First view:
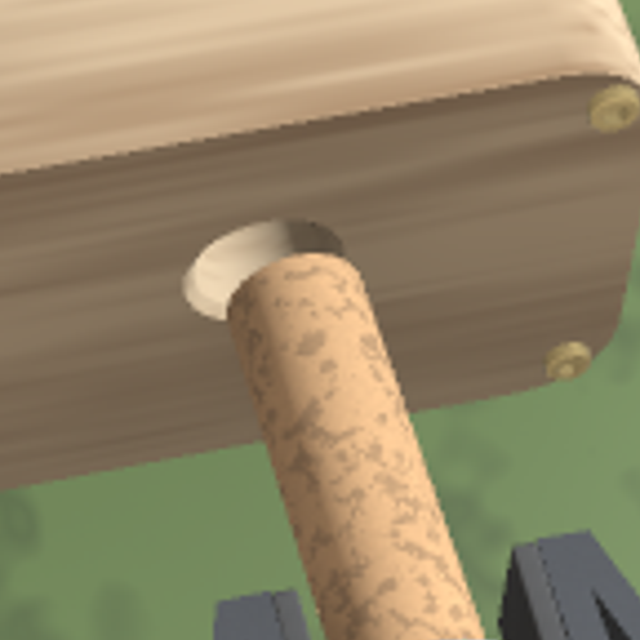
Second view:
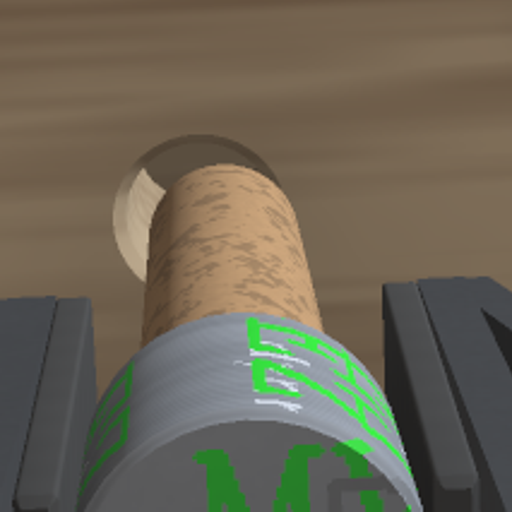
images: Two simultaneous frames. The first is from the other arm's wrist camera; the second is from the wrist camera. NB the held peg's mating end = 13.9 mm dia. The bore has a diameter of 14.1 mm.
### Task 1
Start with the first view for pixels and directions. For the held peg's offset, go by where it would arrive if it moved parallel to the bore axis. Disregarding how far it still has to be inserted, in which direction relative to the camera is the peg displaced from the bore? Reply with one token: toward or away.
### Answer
away
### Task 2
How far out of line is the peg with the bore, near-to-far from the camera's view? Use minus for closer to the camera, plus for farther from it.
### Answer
+1.1 mm
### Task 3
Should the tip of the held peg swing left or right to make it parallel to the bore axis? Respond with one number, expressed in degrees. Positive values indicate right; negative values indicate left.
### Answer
1
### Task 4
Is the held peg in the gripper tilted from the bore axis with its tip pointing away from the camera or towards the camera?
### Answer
away
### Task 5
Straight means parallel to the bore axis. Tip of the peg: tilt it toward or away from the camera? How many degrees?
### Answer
Toward, 3°
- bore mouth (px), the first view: (264, 271)
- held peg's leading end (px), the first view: (294, 300)
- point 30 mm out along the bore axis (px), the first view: (338, 524)
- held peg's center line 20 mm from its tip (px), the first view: (346, 460)
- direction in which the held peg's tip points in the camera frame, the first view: [-0.24, -0.79, 0.56]
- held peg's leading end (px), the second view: (223, 238)
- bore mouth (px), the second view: (200, 218)
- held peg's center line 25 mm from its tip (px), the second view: (231, 336)
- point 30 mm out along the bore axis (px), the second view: (200, 355)
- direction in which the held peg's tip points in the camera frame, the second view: [-0.02, -0.07, 1.00]
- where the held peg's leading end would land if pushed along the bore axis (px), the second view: (223, 225)
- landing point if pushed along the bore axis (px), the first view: (285, 272)
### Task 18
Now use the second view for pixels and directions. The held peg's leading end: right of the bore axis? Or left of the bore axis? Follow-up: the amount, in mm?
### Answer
2.2 mm right
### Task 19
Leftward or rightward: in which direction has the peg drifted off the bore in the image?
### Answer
Rightward
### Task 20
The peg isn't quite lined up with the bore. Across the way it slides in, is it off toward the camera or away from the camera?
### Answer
away
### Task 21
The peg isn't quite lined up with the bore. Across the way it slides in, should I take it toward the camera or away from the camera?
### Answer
toward
